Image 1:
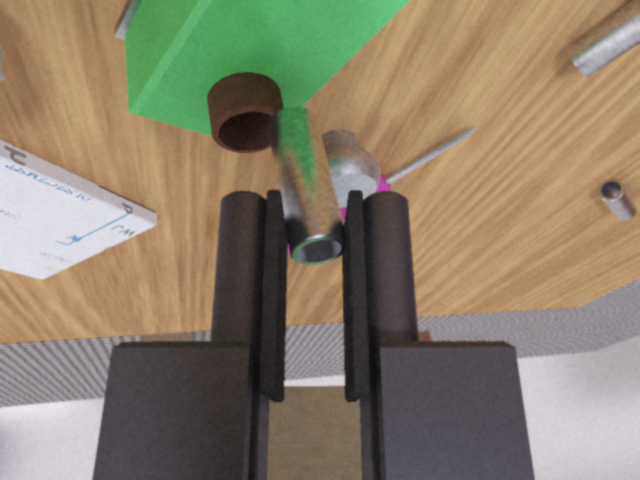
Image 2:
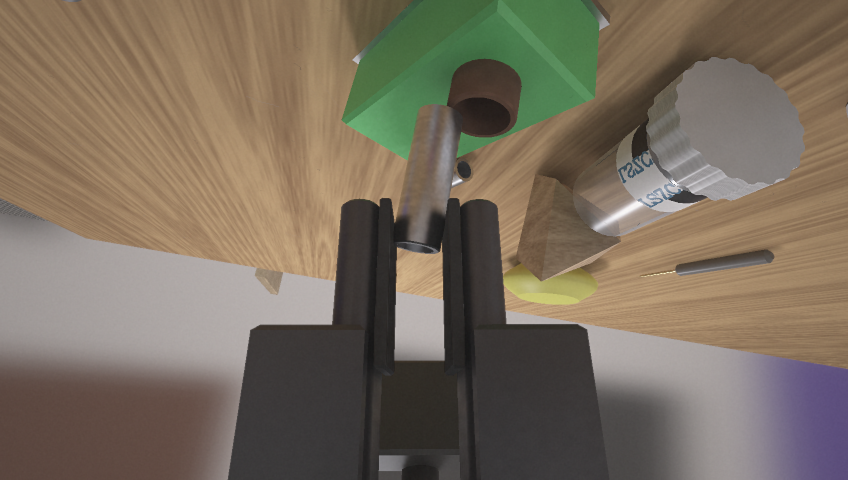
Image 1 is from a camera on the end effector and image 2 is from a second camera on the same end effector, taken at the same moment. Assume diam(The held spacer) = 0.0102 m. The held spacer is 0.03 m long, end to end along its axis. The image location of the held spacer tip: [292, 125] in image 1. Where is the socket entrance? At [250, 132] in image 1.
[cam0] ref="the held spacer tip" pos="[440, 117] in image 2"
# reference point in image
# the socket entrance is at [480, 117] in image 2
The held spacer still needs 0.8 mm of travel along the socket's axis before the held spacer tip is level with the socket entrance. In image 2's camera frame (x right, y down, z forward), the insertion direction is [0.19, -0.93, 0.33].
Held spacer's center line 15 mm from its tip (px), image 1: [305, 183]
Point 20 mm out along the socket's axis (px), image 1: [265, 219]
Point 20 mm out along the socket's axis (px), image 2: [466, 200]
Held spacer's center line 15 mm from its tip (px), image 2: [428, 180]
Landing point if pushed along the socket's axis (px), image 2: [440, 114]
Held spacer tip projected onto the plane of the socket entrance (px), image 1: [292, 122]

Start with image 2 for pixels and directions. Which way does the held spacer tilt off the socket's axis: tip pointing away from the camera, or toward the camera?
Toward

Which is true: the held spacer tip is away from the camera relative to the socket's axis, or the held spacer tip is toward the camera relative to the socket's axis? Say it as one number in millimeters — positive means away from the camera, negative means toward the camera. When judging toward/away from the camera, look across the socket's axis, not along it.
1.4
